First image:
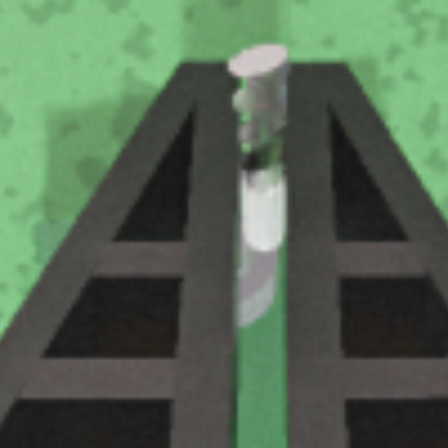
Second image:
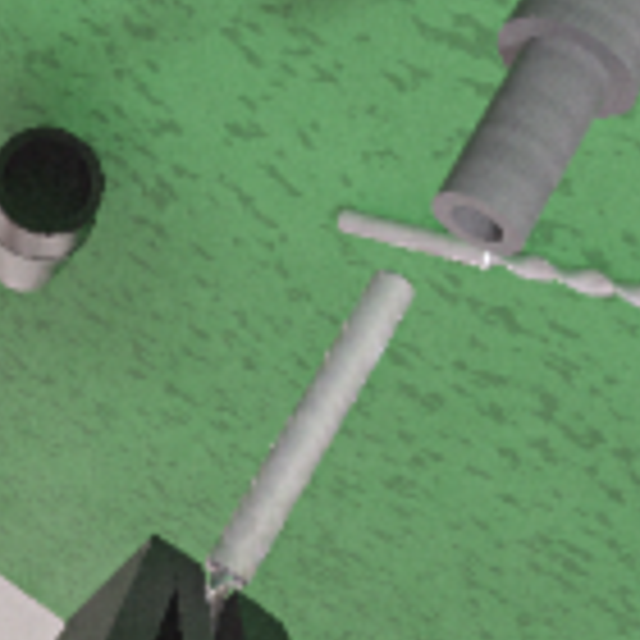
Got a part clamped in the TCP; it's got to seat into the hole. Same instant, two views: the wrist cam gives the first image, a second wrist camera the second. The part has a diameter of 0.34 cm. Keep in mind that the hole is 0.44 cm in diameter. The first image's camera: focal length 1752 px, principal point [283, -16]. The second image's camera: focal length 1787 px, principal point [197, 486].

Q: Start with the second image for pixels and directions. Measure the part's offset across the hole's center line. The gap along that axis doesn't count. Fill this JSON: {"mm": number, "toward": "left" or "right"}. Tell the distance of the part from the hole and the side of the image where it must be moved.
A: {"mm": 3.0, "toward": "right"}
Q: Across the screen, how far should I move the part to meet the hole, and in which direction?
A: 3.0 mm to the right
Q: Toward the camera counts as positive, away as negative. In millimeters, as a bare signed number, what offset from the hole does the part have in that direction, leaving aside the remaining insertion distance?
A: 4.2
